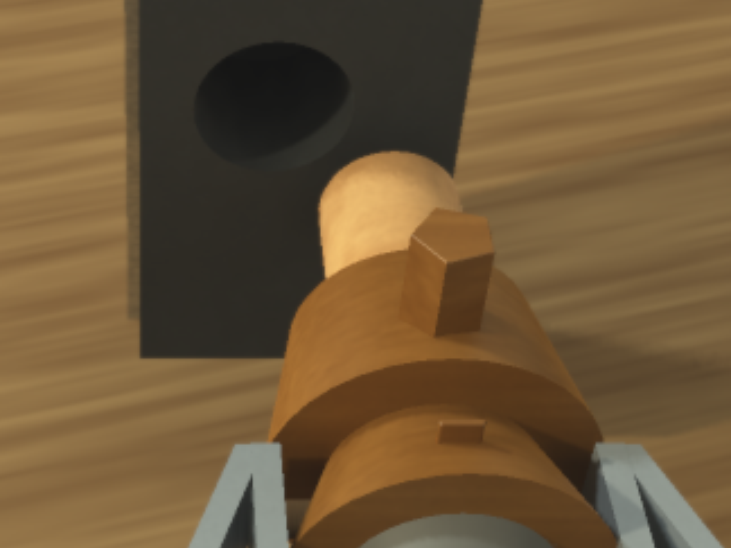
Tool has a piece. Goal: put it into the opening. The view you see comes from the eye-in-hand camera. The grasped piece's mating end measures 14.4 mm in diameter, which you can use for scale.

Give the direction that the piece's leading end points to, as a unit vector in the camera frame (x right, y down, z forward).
[0.00, -0.70, 0.71]
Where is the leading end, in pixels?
[387, 203]
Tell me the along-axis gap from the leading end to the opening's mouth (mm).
5.1 mm
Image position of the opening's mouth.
[273, 108]
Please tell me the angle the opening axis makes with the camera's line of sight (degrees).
37°
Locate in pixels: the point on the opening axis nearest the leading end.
[276, 139]
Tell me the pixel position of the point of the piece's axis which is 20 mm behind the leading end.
[409, 340]
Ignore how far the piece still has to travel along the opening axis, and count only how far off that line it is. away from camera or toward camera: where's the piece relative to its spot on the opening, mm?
away from camera, 10.3 mm
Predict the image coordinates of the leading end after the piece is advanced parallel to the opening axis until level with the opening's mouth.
[382, 172]
